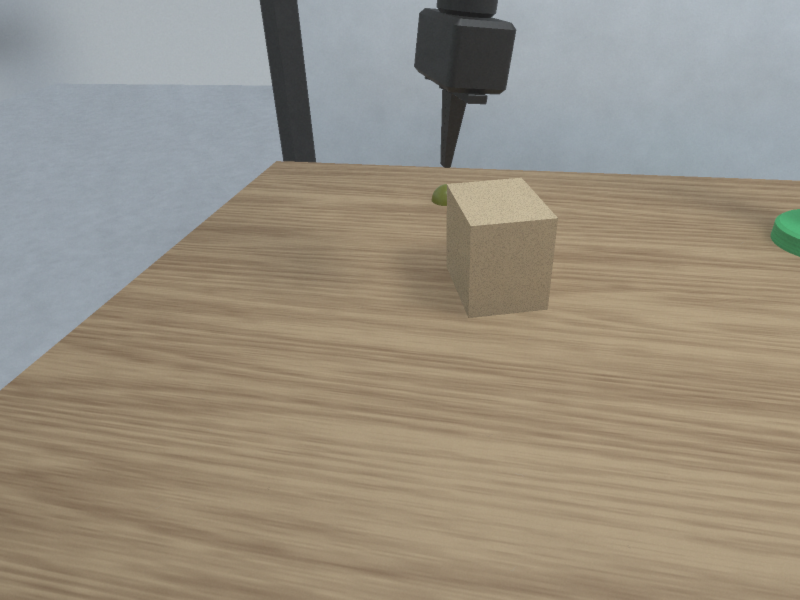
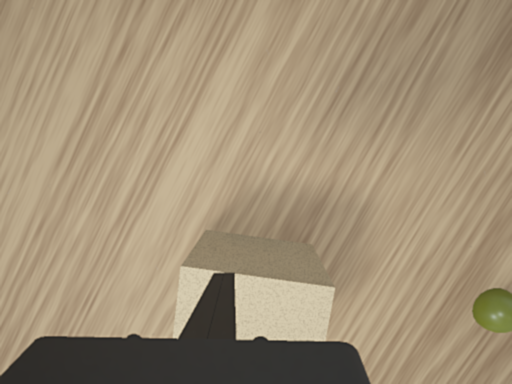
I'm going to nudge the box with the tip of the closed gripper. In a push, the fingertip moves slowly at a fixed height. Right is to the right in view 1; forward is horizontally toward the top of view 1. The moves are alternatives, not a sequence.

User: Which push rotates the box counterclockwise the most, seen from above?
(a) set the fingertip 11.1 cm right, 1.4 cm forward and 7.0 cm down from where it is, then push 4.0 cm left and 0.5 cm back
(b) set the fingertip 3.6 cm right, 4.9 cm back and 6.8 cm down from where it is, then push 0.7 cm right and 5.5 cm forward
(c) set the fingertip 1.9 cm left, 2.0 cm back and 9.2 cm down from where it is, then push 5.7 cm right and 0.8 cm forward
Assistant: (c)

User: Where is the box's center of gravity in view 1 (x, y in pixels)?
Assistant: (496, 245)
